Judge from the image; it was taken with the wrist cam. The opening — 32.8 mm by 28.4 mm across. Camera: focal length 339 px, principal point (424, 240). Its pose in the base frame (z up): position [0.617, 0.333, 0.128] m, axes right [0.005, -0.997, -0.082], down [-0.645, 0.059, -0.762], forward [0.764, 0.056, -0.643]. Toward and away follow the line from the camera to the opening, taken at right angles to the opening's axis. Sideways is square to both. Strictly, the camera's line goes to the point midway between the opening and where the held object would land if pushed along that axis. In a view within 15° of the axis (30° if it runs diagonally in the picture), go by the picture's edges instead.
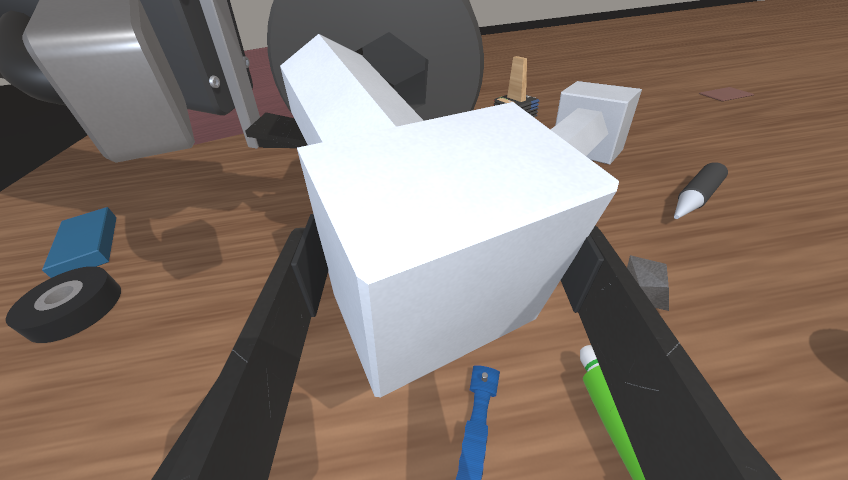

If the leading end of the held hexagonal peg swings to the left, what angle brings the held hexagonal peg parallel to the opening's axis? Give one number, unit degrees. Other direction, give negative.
-26
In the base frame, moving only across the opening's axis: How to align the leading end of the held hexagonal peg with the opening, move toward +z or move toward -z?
-z
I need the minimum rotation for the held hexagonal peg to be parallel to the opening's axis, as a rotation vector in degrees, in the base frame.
[3, 5, -27]
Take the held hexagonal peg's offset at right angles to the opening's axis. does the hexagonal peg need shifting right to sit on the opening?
yes
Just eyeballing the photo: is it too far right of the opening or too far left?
It's too far left.
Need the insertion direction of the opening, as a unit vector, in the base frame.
[0.99, 0.00, 0.12]
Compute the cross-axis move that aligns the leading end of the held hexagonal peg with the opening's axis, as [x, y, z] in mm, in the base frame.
[0.5, -21.2, -4.3]
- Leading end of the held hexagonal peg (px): (326, 84)
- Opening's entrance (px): (389, 80)
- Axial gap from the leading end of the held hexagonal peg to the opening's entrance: 9.5 mm
